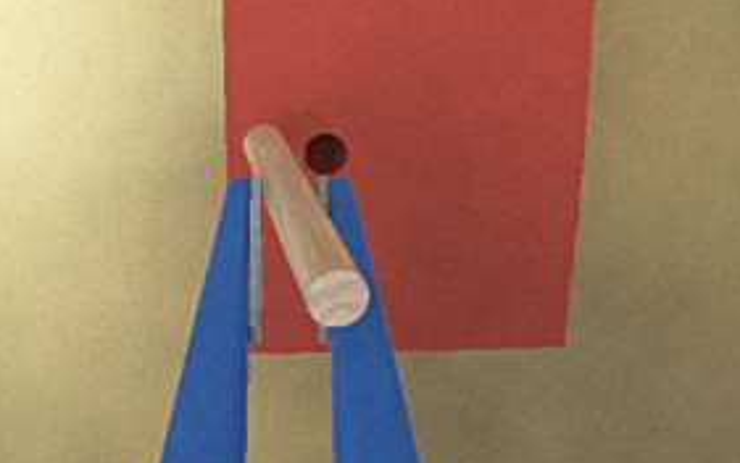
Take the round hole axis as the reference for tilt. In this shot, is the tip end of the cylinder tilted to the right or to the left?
It's tilted to the left.
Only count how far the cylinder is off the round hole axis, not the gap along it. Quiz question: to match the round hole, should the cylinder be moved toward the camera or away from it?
Away from it
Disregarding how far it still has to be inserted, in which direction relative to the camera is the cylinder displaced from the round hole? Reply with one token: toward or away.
toward
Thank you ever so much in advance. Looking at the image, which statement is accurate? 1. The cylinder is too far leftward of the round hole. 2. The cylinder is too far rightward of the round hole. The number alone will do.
1
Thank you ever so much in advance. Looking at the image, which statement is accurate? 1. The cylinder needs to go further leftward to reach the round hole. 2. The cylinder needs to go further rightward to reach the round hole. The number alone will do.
2
